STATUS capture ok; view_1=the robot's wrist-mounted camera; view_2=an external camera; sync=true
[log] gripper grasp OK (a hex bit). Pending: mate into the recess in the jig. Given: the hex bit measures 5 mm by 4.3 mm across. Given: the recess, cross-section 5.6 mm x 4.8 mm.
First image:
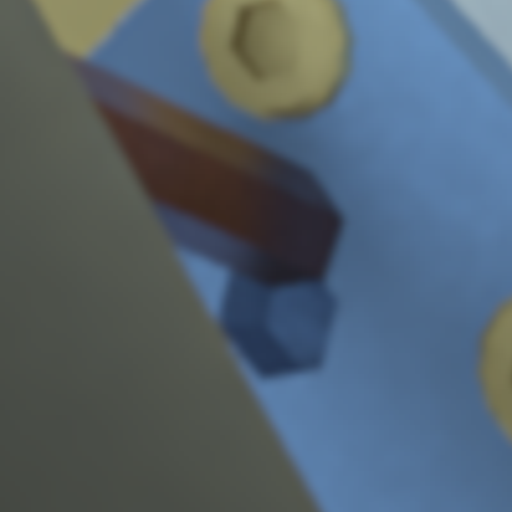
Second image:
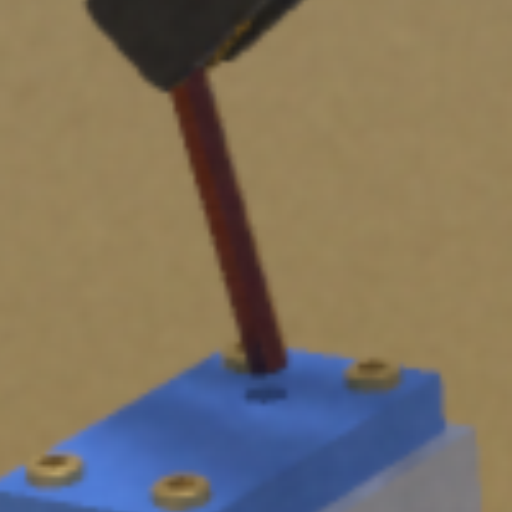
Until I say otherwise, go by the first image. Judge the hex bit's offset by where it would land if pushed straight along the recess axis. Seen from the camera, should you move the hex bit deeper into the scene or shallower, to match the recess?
Deeper
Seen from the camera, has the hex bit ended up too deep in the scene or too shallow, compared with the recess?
Too shallow
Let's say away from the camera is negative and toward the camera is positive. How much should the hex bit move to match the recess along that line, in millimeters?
-1.6 mm
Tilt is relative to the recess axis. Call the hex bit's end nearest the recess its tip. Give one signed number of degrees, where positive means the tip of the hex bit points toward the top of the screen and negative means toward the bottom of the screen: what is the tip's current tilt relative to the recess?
-11
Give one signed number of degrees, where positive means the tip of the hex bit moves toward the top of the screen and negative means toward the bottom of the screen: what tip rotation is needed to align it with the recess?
11
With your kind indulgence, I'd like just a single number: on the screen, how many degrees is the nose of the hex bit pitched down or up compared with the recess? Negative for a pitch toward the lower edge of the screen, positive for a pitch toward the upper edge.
-11°
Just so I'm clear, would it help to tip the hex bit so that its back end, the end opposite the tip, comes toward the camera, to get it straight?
Yes
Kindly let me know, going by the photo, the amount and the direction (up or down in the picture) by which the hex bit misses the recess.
Up, 3.1 mm
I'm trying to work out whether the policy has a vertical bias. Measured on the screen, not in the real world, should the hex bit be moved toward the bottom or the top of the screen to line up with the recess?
Bottom
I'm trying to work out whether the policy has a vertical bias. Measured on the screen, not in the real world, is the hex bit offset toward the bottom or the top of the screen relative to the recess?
Top
